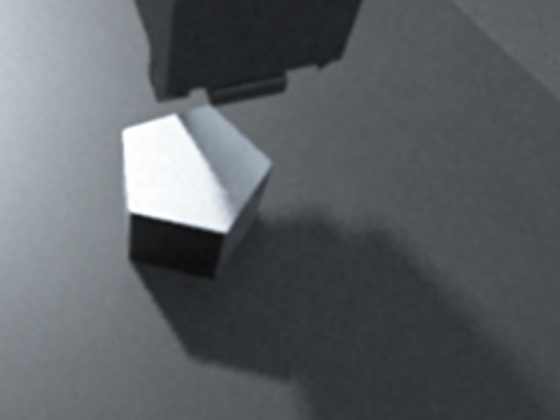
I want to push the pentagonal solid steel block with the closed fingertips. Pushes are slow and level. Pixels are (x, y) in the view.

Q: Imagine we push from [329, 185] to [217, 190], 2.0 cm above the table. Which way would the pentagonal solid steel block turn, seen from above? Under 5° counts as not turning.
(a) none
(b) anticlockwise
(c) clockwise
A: a
